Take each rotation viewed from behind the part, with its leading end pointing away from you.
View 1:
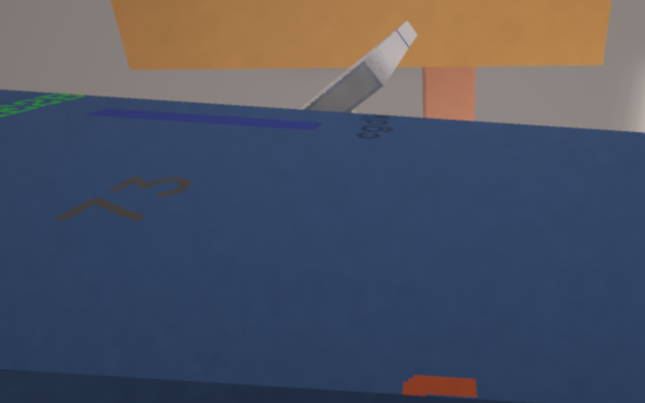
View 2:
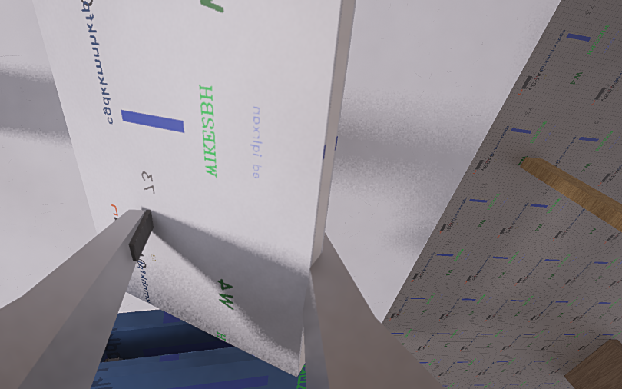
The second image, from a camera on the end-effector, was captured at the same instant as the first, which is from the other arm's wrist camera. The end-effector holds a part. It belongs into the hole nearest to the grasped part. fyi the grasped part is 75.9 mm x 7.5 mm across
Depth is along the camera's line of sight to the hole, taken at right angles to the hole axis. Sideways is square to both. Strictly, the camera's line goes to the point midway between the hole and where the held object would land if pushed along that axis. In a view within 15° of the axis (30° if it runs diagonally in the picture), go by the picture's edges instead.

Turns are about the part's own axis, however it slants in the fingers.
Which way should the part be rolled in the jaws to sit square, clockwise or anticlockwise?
Anticlockwise
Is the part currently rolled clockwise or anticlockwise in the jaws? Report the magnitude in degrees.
Clockwise, 28 degrees
